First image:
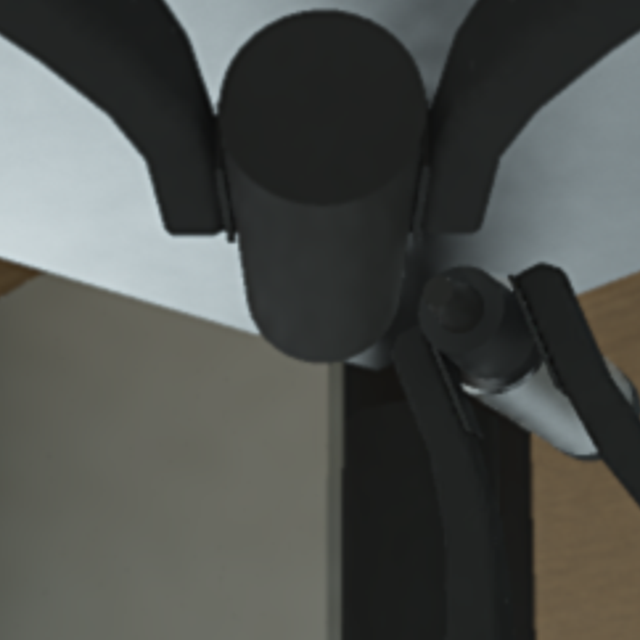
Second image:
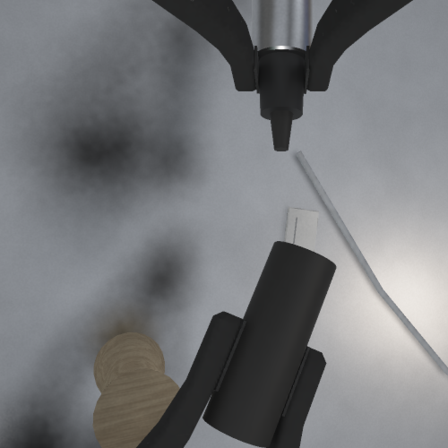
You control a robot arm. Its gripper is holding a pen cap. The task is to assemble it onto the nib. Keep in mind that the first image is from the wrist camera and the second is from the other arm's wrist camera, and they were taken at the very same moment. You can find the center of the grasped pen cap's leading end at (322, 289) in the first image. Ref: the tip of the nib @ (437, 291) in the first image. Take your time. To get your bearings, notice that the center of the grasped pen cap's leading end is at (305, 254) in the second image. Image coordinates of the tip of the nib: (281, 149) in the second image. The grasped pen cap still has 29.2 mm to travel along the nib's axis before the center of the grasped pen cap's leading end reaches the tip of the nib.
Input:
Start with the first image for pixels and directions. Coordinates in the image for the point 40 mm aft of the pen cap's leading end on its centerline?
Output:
(322, 136)
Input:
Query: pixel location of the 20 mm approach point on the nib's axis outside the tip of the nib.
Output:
(386, 251)
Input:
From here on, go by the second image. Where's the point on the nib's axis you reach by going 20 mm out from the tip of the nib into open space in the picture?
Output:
(280, 221)
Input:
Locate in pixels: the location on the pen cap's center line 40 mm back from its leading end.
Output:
(245, 407)
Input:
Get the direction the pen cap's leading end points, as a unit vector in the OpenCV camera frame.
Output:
[0.38, -0.90, 0.22]
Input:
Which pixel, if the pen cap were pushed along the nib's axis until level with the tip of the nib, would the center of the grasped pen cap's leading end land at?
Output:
(305, 145)
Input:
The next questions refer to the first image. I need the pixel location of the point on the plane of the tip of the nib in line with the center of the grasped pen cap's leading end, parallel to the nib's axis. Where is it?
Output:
(405, 343)
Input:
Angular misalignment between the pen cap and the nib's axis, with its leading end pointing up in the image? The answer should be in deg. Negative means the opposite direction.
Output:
-4
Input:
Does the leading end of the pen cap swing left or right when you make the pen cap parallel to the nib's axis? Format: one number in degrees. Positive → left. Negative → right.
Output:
-21
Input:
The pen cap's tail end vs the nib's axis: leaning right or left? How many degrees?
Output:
Right, 21°
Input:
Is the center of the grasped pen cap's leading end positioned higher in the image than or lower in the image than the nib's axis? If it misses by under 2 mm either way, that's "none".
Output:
Lower
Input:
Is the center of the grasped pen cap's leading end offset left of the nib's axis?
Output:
Yes
